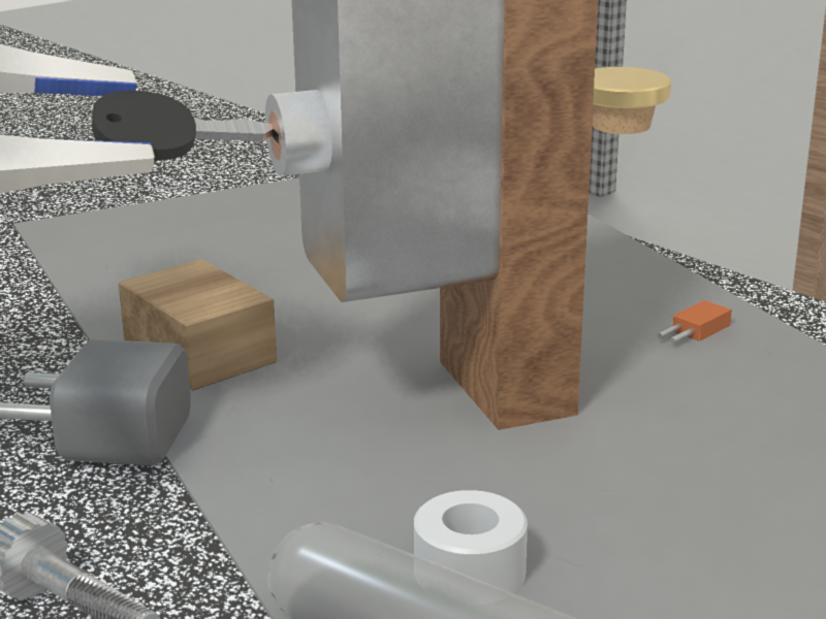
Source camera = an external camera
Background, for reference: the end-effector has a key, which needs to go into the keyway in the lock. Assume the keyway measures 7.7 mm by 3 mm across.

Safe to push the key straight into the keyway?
No. Tilt the key's back end 8° toward the bottom of the picture and 3° to the far side, pivoting on its tip. Twist it 20° counterclockwise, as seen from its back end. Move the key 1.5 mm toward the bottom of the picture and 2.0 mm to the near side. Then guide it straight in.
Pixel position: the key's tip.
(271,130)
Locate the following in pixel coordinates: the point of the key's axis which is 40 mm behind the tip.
(120,123)
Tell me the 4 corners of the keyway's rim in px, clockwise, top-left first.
(271,126), (278,134), (279,144), (272,136)
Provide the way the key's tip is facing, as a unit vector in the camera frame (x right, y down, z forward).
[0.93, -0.01, 0.37]
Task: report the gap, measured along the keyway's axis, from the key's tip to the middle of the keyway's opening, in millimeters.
0.4 mm
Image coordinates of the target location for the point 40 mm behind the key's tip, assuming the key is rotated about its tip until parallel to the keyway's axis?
(120,146)
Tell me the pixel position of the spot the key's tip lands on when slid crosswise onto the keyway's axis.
(274,135)
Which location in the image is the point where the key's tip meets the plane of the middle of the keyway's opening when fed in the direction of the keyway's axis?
(272,130)
